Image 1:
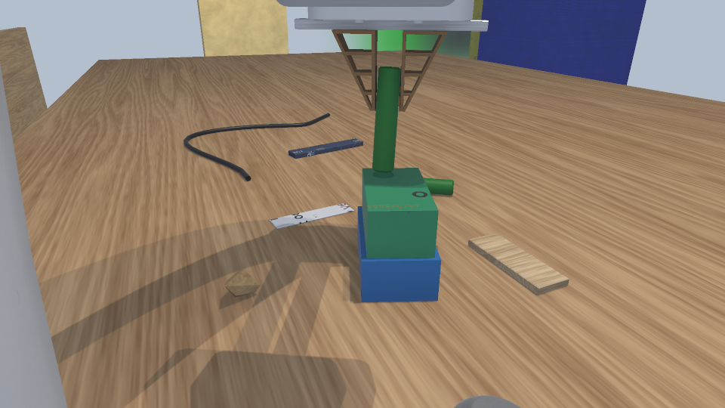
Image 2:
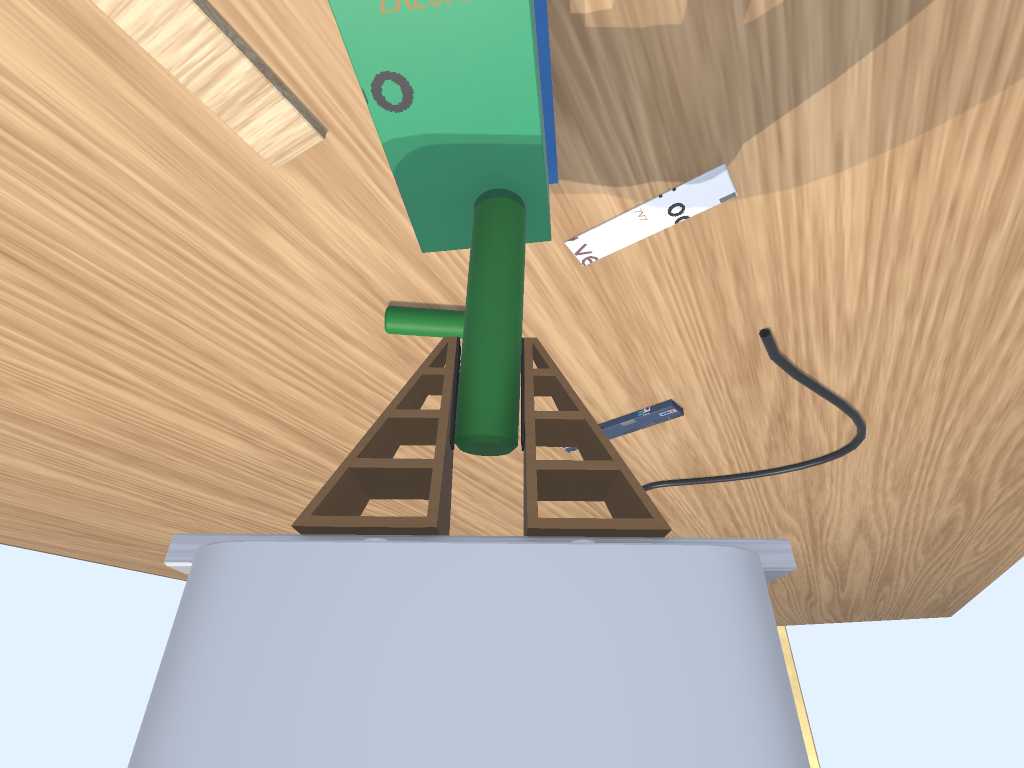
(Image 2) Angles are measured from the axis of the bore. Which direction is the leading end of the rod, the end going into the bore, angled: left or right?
right
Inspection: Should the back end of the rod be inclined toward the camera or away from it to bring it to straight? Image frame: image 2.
The back end should be inclined 9.7° toward the camera.
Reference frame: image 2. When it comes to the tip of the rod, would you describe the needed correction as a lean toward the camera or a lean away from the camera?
Away
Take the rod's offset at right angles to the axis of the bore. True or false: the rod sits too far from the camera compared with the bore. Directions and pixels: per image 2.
False
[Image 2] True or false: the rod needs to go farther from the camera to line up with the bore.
True
